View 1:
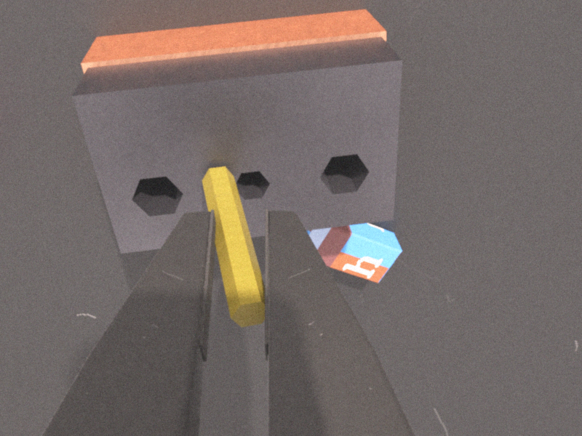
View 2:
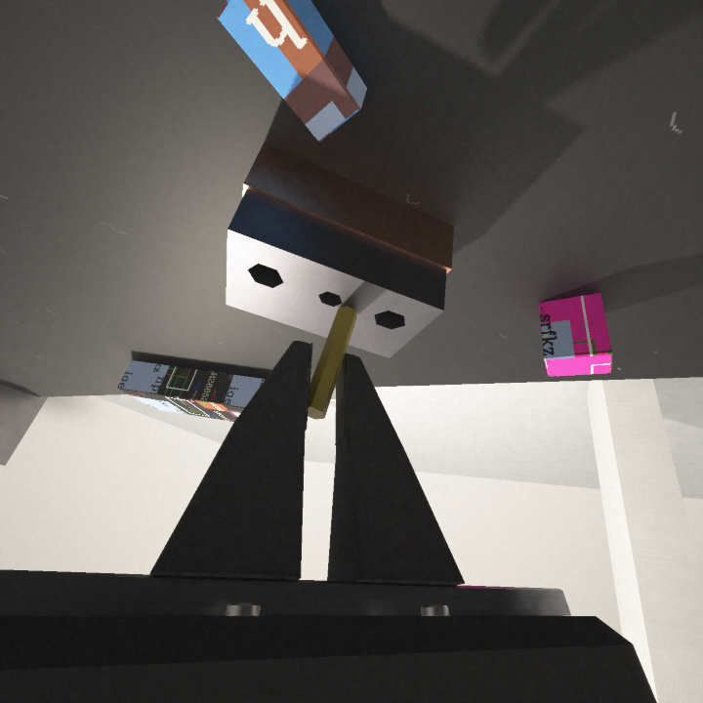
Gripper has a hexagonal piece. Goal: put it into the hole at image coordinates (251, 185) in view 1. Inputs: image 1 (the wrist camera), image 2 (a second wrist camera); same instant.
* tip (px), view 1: (218, 178)
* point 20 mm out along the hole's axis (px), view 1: (257, 234)
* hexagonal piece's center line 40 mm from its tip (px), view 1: (250, 311)
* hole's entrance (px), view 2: (330, 299)
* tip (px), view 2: (347, 313)
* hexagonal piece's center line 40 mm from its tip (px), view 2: (313, 411)
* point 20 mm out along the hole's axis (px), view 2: (317, 349)
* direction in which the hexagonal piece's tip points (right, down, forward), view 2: [0.24, -0.77, 0.60]
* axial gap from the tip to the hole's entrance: 1 mm
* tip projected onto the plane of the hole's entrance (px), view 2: (348, 311)
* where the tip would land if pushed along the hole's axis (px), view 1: (217, 176)
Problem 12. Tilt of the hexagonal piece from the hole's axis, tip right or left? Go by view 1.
left
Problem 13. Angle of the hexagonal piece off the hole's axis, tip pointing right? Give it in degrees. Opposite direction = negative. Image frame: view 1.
-7
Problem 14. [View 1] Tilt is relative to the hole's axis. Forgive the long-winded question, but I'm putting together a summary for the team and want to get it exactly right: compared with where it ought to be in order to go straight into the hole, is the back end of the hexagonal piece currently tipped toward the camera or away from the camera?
Away
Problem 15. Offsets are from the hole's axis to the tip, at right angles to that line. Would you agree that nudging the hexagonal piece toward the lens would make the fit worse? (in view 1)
Yes
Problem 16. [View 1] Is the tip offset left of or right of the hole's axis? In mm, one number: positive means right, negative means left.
-8
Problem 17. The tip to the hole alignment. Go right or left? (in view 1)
right
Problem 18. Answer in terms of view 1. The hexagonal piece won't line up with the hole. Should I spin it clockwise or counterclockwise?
Spin it 4° counterclockwise.
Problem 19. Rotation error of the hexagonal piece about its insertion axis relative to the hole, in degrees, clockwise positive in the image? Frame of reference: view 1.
+4
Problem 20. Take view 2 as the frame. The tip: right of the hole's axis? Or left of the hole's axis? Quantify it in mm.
right, 7 mm
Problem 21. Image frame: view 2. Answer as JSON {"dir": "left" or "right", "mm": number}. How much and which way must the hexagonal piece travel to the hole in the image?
{"dir": "left", "mm": 7}
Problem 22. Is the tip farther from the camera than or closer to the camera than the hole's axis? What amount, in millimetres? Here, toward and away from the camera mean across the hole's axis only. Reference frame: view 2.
farther, 5 mm
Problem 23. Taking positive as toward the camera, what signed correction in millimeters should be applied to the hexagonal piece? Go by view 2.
+5 mm
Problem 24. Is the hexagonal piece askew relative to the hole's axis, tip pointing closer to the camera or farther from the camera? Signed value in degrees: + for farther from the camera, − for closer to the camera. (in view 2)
9
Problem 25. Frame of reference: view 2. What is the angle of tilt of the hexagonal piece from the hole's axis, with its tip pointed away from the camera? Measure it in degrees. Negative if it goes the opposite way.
9
